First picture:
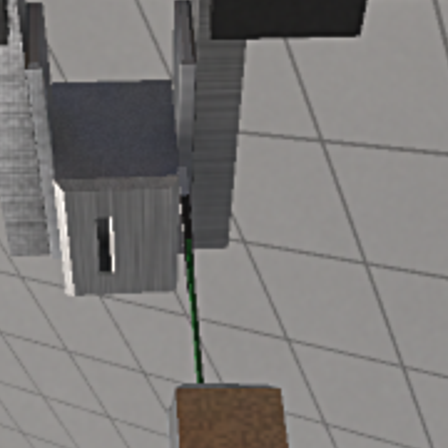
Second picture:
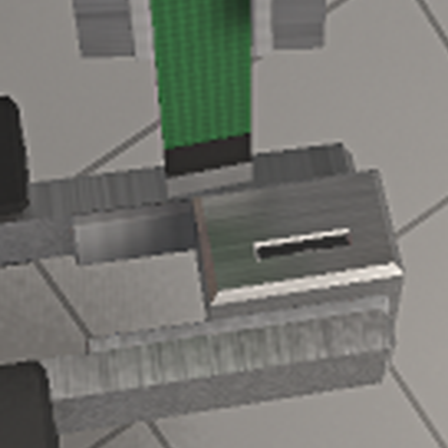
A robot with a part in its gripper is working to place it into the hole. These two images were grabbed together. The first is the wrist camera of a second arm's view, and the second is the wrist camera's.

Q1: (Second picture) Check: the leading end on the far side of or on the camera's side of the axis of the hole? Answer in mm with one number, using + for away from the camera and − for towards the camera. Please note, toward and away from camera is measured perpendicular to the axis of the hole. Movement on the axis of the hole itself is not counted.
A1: 7.5

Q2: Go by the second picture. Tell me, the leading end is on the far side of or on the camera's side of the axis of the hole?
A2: far side

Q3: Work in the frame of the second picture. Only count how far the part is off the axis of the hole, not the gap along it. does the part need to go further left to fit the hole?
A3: no

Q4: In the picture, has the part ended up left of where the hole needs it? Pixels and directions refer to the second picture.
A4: Yes
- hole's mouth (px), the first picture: (104, 247)
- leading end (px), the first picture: (183, 195)
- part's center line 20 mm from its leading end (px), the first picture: (196, 344)
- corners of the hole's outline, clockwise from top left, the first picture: (96, 220), (109, 219), (112, 272), (100, 273)
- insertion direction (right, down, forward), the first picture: [-0.08, -0.83, 0.55]
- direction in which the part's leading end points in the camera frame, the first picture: [-0.08, -0.83, 0.55]
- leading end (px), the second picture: (209, 185)
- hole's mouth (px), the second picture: (303, 244)
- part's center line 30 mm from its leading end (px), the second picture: (202, 28)
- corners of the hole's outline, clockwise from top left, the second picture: (256, 245), (346, 231), (349, 243), (258, 257)
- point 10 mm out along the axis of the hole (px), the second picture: (305, 199)
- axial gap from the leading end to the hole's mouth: 0.2 mm
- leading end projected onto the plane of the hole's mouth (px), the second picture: (209, 186)
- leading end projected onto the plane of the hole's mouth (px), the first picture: (183, 194)

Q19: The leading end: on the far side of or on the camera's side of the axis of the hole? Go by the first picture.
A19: camera's side

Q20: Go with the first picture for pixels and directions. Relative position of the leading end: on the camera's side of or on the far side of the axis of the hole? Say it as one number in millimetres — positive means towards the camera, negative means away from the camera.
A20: 8.9
